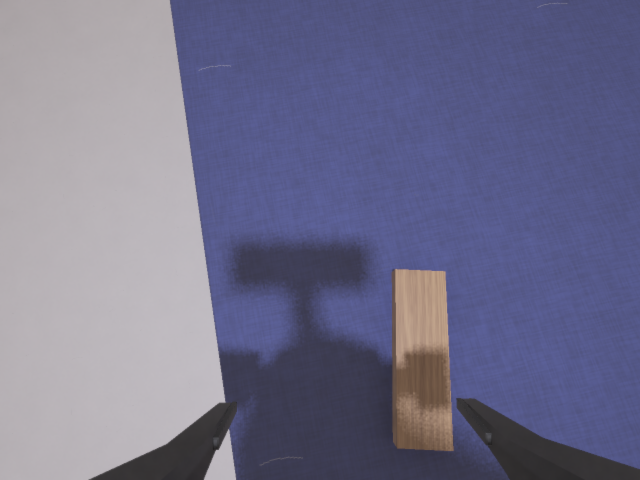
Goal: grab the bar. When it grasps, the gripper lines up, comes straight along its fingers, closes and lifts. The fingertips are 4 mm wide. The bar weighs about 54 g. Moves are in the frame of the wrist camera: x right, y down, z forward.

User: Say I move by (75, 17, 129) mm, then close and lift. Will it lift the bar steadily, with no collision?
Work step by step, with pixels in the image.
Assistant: Open fingertips: (368, 350) and (485, 348)
Their height above the table: 12 mm
Way in: clear.
The fingers overlap it by 5 mm from their tips.
Width at the pads: 42 mm
Once gripped, the pads press on it head-on.
Weight: about 54 g
Center of mass: (419, 353)
The pads can hold that.
Answer: Yes

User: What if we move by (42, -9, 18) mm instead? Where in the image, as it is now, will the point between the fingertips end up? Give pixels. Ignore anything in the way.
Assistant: (430, 367)

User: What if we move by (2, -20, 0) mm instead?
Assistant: (350, 357)

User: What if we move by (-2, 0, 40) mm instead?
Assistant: (337, 369)
